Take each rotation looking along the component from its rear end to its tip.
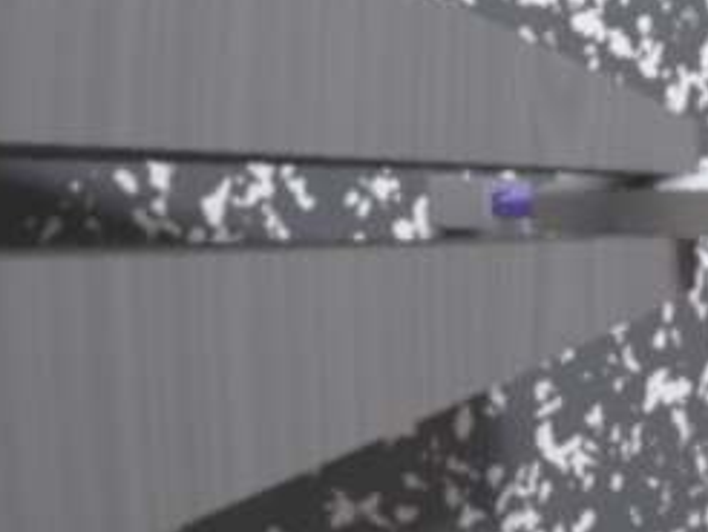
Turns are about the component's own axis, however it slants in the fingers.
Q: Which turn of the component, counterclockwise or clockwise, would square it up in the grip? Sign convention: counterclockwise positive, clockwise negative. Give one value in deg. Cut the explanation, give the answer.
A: -17.4
